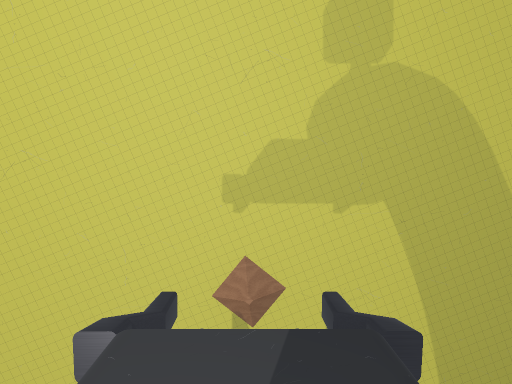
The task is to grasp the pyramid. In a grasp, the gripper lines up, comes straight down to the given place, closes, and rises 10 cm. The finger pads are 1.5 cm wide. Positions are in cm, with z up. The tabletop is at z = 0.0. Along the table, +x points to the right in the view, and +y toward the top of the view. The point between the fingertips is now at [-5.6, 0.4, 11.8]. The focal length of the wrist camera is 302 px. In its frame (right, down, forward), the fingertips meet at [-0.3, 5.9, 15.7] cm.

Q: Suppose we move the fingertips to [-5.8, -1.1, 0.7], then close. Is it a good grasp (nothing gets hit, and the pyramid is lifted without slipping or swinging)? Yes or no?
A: No

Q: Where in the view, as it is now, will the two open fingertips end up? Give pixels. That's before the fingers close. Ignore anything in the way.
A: [205, 263] and [290, 263]

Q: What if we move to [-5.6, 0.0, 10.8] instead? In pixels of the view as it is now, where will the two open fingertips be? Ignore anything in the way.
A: [181, 302] and [317, 303]

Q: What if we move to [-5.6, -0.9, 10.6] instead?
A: [183, 316] and [316, 316]
